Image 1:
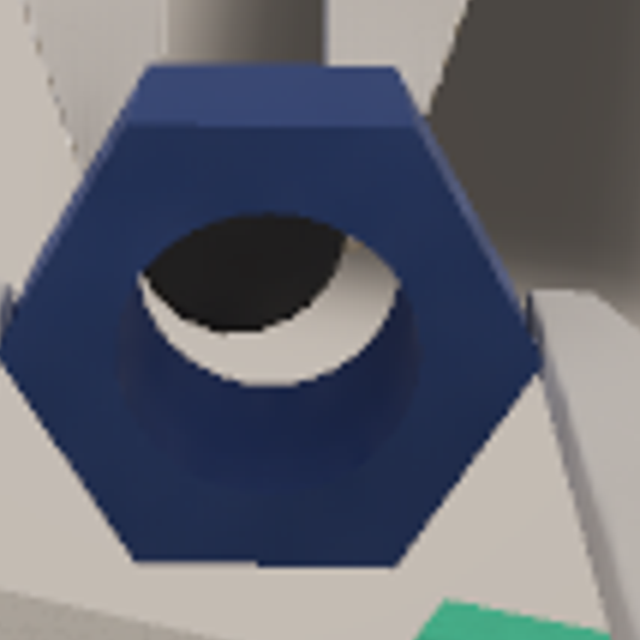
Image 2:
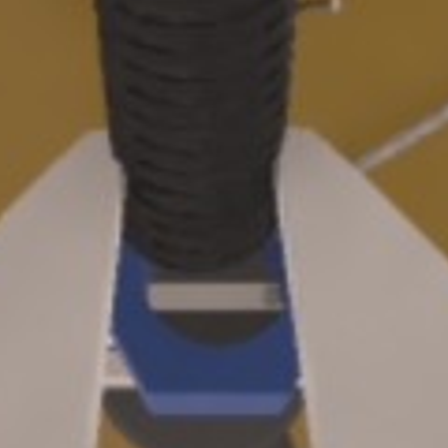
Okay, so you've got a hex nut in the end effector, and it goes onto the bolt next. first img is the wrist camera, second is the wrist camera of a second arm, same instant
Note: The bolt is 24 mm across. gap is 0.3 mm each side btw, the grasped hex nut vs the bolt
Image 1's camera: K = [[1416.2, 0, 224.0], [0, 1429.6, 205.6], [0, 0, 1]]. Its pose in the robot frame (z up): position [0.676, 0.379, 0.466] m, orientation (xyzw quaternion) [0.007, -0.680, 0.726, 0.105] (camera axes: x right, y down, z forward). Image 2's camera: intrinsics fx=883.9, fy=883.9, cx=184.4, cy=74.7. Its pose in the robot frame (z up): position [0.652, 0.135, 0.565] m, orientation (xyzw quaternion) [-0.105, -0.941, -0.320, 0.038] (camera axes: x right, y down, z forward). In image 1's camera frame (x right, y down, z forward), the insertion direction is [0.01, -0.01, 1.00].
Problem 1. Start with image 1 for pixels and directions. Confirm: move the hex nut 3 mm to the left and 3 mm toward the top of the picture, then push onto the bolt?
Not yet. Swing the hex nut's back end 18 degrees toward the top of the picture, pivoting on its leading end. Then make that move, and push it straight on.

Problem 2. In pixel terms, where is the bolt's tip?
(238, 224)

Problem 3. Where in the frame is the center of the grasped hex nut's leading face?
(268, 265)

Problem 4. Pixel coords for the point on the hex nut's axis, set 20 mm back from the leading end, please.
(267, 356)

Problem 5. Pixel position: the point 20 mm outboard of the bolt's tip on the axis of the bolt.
(238, 229)

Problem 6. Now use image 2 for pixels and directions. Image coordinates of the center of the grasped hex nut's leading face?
(217, 269)

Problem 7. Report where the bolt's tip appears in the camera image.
(198, 214)

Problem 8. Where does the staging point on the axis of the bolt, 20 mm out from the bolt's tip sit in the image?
(200, 293)

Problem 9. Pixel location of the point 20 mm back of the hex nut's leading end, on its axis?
(213, 302)

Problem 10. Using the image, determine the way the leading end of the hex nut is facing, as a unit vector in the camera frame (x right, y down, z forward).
[0.00, -0.49, -0.87]

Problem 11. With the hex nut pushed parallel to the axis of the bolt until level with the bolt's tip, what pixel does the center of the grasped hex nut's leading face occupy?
(218, 196)

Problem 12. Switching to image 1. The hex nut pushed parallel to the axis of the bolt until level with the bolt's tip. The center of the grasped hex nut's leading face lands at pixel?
(265, 256)
